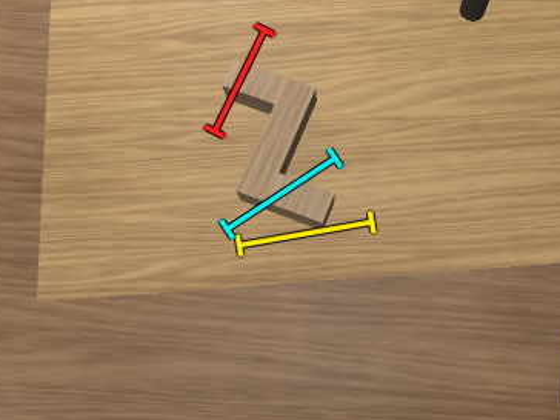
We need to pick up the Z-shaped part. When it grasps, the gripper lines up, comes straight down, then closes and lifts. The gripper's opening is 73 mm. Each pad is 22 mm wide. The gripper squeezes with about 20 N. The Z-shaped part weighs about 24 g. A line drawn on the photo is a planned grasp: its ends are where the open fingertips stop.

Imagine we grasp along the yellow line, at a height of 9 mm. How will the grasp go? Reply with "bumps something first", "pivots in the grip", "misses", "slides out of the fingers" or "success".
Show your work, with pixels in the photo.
Open fingertips: [239, 245] and [371, 222]
Way in: clear.
The fingers overlap it by 7 mm from their tips.
They meet a corner or a slope.
That's too steep for friction to hold.
Answer: slides out of the fingers
